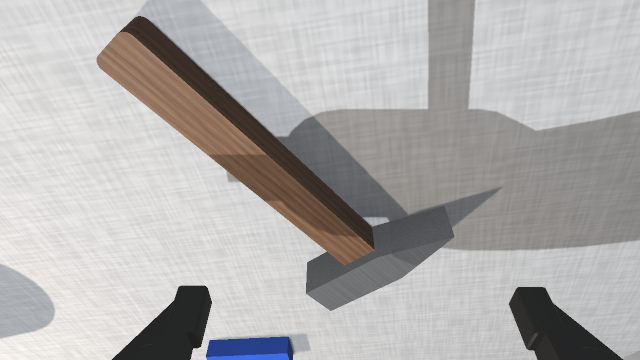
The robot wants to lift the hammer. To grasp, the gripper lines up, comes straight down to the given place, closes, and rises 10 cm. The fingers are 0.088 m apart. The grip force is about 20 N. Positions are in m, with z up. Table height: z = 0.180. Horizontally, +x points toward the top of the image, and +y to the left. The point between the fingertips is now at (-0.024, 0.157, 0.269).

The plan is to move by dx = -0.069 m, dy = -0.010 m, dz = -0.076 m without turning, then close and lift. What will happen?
It's held firmly, and lifts cleanly.
